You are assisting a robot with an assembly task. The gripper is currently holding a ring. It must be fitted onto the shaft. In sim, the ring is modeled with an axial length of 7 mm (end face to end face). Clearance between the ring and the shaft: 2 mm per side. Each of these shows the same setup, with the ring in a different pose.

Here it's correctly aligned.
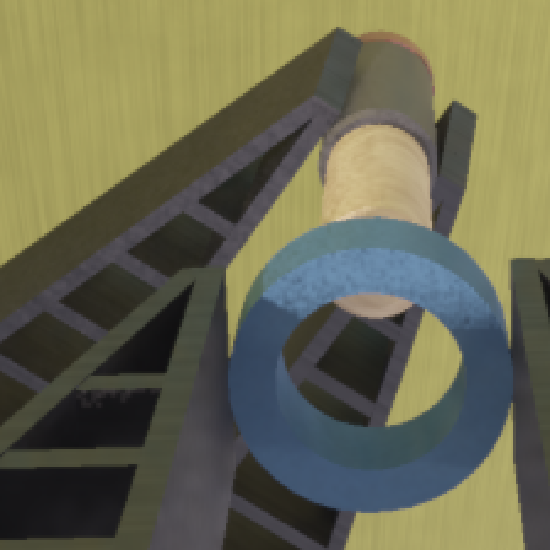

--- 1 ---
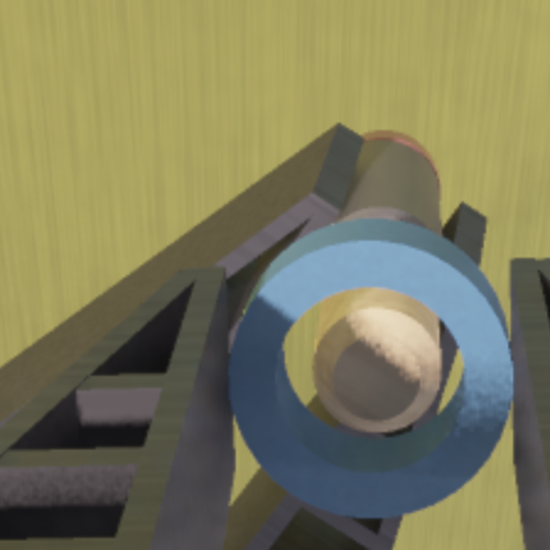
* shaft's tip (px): (376, 378)
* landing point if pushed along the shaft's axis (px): (374, 347)

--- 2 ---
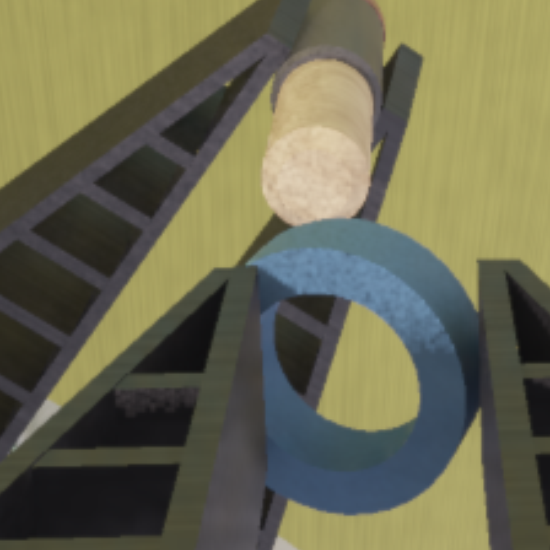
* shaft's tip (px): (314, 184)
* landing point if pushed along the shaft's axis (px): (364, 214)

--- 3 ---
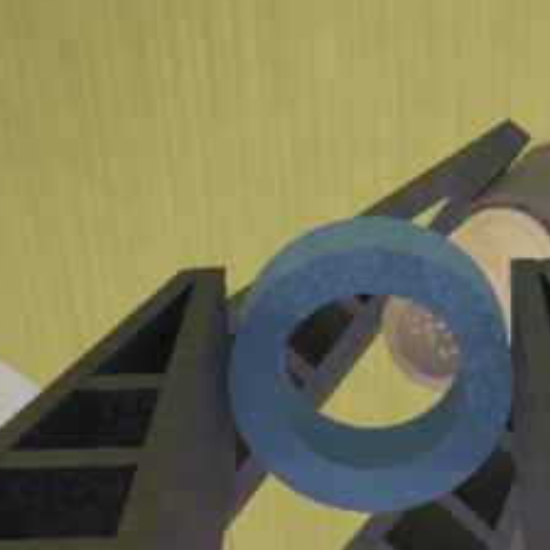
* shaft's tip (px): (438, 335)
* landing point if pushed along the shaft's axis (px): (387, 328)

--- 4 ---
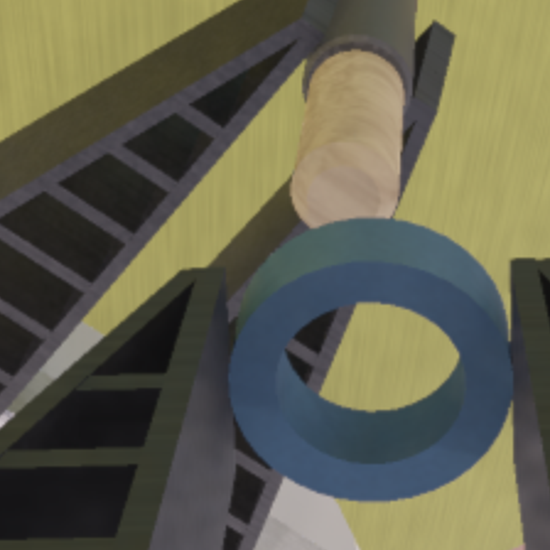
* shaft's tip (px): (343, 199)
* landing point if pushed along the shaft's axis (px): (384, 171)

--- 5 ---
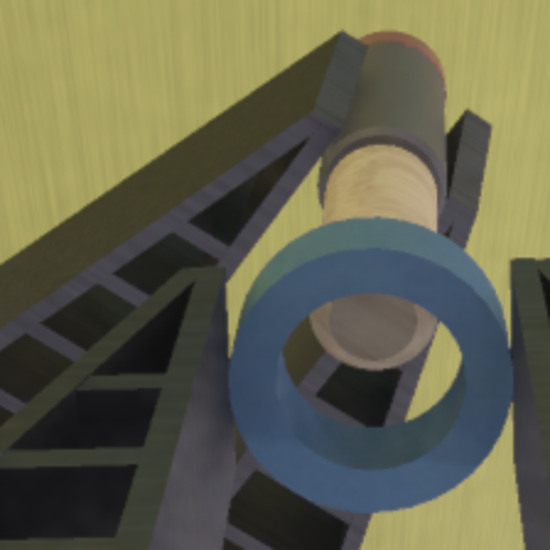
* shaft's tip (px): (373, 320)
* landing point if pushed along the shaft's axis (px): (372, 339)

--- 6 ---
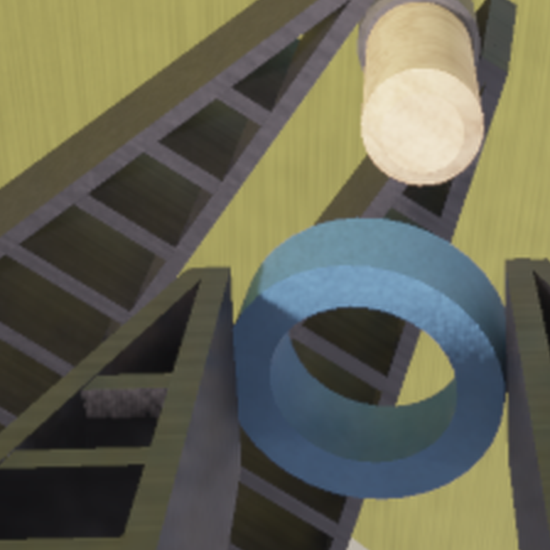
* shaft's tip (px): (422, 133)
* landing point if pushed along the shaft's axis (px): (378, 271)

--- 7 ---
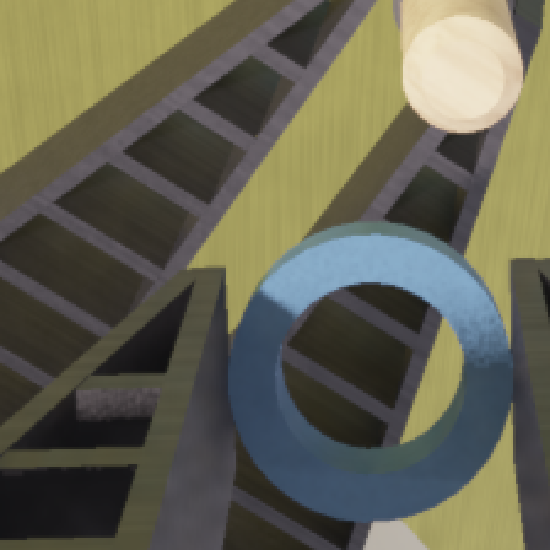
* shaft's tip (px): (463, 80)
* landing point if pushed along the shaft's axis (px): (374, 283)
